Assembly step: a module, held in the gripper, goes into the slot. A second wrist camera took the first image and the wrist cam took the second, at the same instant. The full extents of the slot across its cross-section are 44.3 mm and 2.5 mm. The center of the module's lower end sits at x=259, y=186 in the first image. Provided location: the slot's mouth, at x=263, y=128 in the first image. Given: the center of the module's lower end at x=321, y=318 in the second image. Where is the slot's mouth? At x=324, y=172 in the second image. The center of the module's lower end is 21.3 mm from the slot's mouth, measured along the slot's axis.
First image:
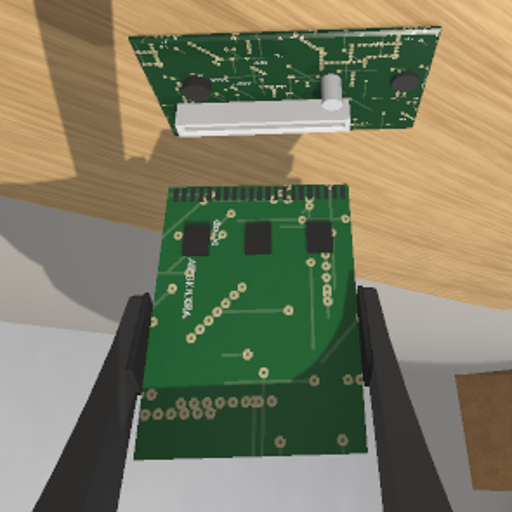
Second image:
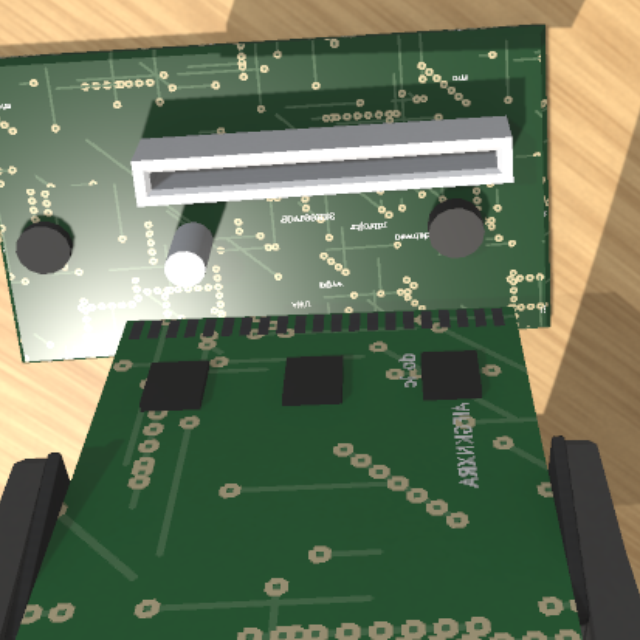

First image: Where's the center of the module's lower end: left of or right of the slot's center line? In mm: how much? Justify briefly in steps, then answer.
Leading end at x=259, y=186, slot at x=263, y=128
Gap along the axis ≈ 21.3 mm
Pushed straight in, it lands at x=261, y=112
Its miss has a component of 2.9 px left
Scale that way ≈ 3.68 px/mm
Offset = 2.9 / 3.68 = 0.8 mm
Final answer: left, 0.8 mm
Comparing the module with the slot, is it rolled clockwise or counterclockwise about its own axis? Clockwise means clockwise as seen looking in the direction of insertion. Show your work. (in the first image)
Across its leading end, its midline runs from x=170, y=188 to x=346, y=185
Matched to the slot, that would run from x=171, y=189 to x=347, y=183
So it's rolled about 2° clockwise
Final answer: clockwise
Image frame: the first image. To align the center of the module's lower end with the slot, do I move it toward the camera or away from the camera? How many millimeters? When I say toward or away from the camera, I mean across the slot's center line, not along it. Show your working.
The first image: leading end at x=259, y=186, slot at x=263, y=128
The second image: leading end at x=321, y=318, slot at x=324, y=172
Let g be the gap along the axis, d the offset away from the first image's camera, and s the offset to the right in the first image
s ≈ -0.8 mm
In the first image it looks 14.1 mm out along the axis: 0.86 g + 0.51 d = 14.1
In the second image it looks 16.4 mm out along the axis: 0.43 g - 0.9 d + 0.04 s = 16.4
Solving: g = 21.2 mm, d = -8.1 mm
Final answer: away, 8.1 mm
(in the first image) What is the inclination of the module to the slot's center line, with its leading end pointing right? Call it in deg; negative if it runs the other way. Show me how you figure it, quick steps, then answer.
Leading end at x=259, y=186
50 mm back along its center line: x=252, y=427
If it were straight, that would be at x=252, y=427
The difference has a component of 0.0 px left
At about 5.25 px/mm, that's 0.0 / 5.25 = 0.0 mm
Its rear end leans asin(0.0 / 50) = 0° that way
Final answer: 0
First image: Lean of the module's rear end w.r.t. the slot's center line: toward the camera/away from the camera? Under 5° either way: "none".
none
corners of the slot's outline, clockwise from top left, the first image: x=183, y=128, x=343, y=123, x=342, y=128, x=185, y=133
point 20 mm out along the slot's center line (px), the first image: x=261, y=195
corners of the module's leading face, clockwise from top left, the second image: x=129, y=319, x=511, y=305, x=511, y=318, x=131, y=332
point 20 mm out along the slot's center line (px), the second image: x=317, y=249
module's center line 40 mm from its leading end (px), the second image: x=302, y=586
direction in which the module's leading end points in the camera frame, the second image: [-0.05, -0.32, 0.94]
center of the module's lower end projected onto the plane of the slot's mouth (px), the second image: x=328, y=229
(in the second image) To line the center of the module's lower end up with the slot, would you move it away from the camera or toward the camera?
toward
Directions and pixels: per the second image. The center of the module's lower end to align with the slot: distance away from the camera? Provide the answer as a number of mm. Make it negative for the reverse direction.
-8.1
